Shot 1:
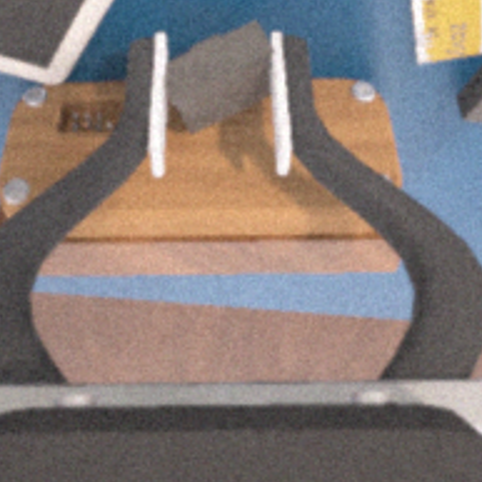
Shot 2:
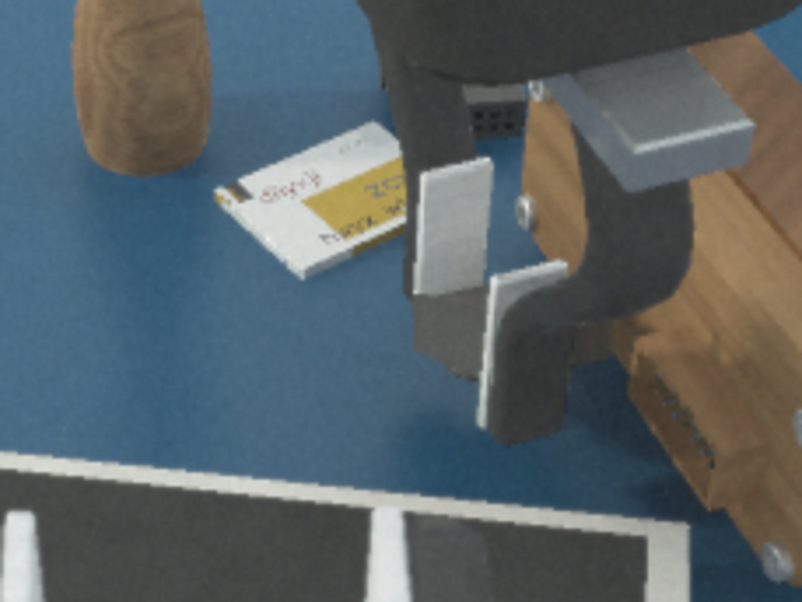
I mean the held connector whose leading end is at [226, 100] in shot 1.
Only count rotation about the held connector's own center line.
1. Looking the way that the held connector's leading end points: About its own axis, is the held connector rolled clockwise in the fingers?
No
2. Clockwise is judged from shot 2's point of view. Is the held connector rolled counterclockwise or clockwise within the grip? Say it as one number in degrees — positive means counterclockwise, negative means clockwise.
24.6
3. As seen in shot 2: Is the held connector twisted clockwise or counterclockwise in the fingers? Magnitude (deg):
Counterclockwise, 24.6°
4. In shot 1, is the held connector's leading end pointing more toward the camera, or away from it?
Away
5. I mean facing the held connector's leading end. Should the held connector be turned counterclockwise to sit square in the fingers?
Yes
